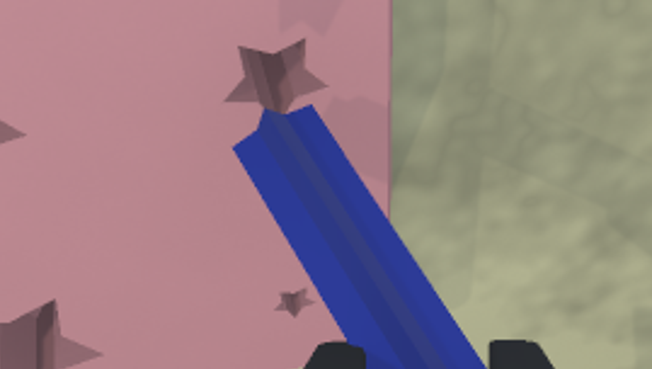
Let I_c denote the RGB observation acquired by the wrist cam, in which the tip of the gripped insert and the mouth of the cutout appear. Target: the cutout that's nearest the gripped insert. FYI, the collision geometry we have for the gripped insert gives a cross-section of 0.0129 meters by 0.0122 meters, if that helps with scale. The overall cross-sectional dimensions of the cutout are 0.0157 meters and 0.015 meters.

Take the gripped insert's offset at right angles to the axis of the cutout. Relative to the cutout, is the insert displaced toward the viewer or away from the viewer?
Away from the viewer

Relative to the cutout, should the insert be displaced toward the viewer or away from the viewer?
Toward the viewer

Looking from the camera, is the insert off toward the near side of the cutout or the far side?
Far side

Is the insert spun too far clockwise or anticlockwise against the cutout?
clockwise

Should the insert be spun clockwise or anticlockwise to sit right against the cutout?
anticlockwise

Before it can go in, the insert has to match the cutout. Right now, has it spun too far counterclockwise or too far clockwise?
clockwise

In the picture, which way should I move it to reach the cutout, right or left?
right

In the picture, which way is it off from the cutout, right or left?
left

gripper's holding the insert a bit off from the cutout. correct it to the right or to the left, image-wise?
to the right

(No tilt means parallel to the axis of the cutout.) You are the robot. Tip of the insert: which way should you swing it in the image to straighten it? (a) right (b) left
a

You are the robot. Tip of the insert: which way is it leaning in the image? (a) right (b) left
b

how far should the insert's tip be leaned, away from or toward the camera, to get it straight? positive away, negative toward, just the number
+17°
